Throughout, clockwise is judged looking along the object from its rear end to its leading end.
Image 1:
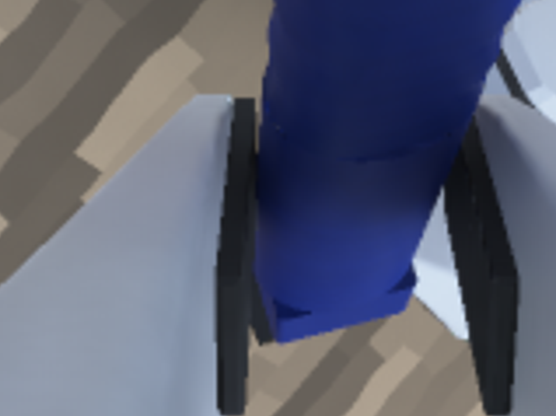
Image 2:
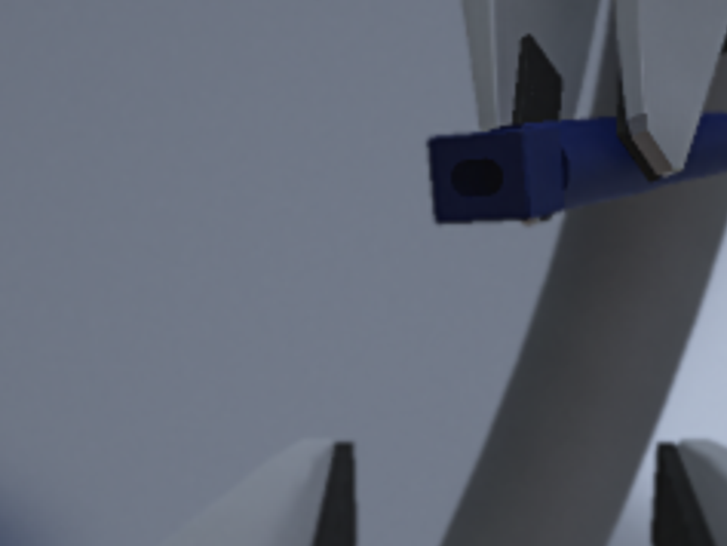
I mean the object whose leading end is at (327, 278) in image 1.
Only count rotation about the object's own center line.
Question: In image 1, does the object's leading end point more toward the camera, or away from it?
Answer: Away
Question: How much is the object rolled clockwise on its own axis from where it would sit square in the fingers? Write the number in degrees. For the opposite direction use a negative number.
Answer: -15.6
